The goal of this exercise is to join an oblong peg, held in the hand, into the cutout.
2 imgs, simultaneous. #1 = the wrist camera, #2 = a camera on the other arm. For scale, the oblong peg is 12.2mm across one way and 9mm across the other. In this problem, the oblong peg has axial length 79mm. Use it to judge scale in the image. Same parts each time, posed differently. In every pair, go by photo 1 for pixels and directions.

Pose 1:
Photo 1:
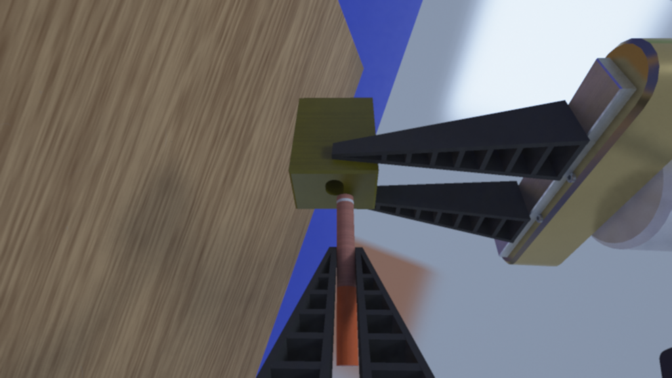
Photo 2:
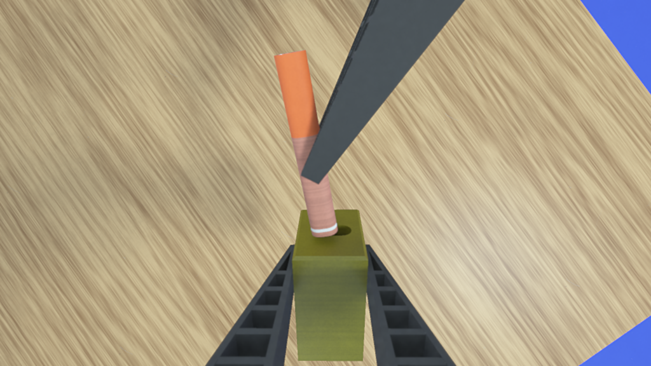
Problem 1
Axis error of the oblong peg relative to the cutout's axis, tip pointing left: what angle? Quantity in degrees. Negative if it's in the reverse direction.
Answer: 1.1

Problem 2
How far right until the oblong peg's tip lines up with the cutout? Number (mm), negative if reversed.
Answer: -6

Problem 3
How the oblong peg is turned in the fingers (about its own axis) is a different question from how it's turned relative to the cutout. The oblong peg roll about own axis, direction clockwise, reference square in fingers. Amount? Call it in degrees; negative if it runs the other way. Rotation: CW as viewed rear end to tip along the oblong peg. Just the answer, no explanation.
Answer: 0.1

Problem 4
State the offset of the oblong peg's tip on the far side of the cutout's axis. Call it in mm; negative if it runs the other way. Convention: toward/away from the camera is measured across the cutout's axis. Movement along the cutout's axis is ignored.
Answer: 6
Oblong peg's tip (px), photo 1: (344, 199)
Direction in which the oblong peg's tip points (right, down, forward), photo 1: [0.00, -0.86, 0.51]
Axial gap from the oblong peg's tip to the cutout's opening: 3 mm

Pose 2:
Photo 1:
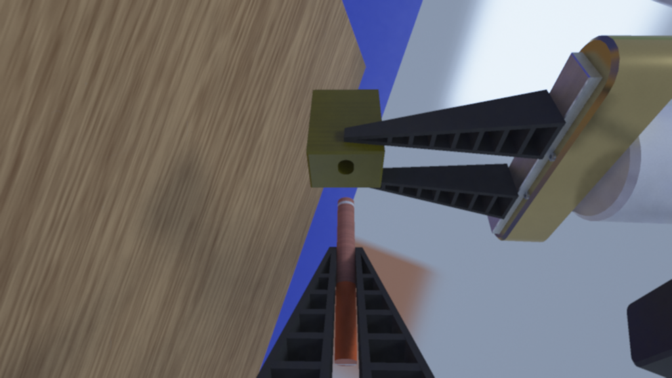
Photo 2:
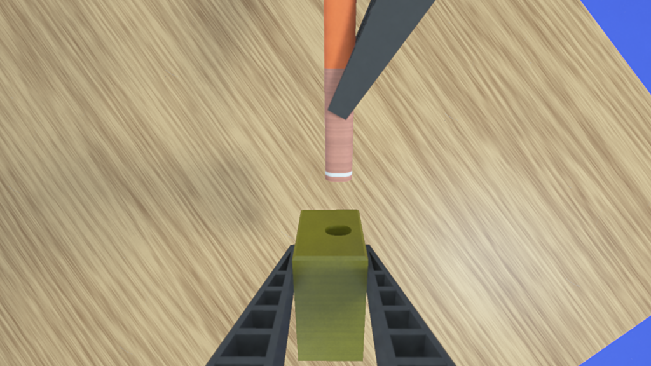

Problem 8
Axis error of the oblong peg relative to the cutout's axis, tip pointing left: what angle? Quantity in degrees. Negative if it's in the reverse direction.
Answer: 0.0

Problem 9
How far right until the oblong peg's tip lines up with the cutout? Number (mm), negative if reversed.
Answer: 0

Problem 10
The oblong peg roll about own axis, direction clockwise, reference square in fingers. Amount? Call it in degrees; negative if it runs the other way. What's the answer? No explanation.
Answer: 0.0

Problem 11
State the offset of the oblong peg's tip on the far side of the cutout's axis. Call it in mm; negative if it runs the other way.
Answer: 0
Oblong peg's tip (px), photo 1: (345, 204)
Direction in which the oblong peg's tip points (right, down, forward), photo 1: [0.02, -0.77, 0.64]
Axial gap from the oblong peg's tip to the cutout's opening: 27 mm

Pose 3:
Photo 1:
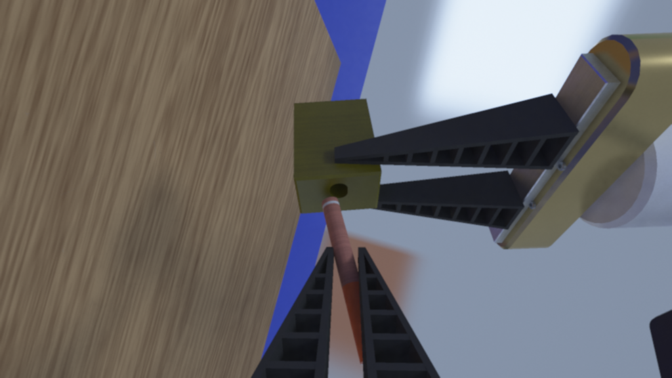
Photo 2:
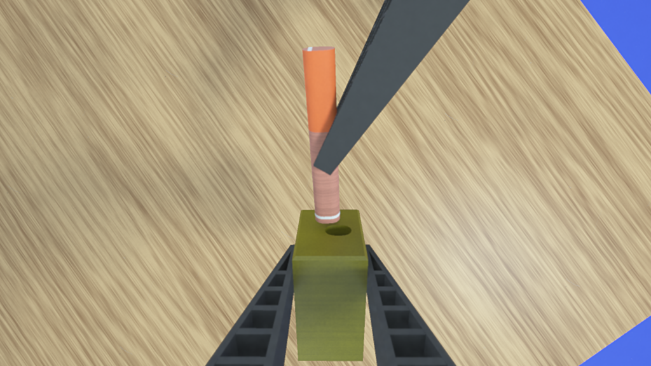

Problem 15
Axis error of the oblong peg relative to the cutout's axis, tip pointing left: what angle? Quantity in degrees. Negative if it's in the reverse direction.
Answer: 8.5

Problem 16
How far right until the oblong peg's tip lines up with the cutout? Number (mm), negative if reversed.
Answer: 5

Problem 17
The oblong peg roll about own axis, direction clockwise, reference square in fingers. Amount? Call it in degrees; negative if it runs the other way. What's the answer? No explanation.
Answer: 0.4

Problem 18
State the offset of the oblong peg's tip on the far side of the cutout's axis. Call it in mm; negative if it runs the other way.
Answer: 5
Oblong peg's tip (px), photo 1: (330, 203)
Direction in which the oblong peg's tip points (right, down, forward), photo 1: [-0.22, -0.78, 0.58]
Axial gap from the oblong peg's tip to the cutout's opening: 4 mm

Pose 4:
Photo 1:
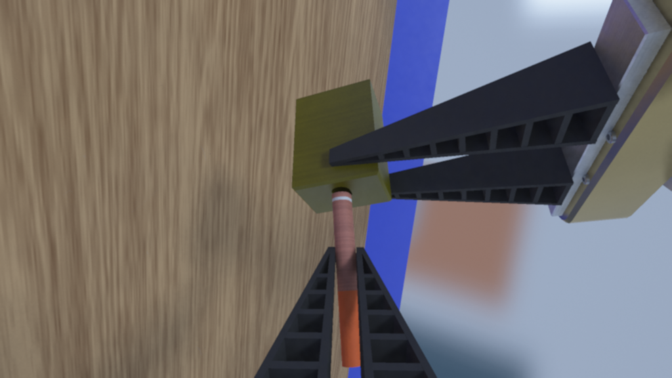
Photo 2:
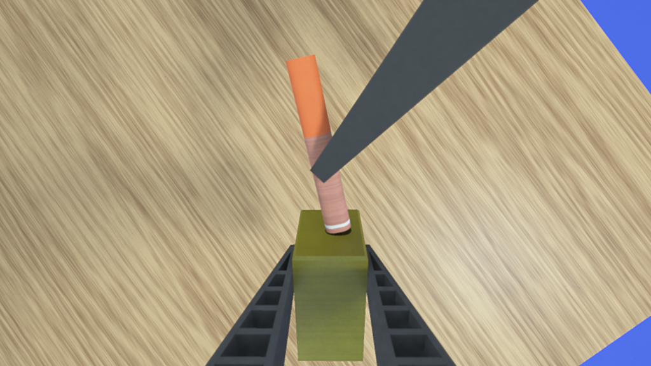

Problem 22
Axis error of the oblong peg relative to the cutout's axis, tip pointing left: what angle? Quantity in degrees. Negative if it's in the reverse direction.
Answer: 2.1

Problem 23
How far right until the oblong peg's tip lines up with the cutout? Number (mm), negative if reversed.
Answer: 0

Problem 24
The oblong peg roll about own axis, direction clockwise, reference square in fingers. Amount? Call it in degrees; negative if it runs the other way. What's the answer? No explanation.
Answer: -19.3

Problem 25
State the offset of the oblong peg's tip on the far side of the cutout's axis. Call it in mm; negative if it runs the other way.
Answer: 0
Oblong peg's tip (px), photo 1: (341, 195)
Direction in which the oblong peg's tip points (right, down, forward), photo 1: [-0.06, -0.95, 0.30]
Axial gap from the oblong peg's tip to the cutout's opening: 1 mm
